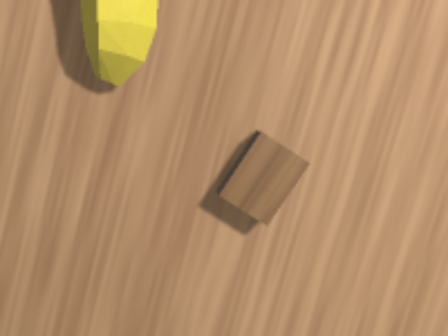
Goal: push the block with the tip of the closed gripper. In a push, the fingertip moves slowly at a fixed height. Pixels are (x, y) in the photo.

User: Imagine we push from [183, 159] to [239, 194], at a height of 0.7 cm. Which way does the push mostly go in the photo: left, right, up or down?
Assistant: right

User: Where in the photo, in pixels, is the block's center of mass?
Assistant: [261, 177]

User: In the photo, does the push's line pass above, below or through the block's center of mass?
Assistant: Below it

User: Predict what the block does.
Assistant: It slides, and turns counterclockwise by about 25° (seen from above).
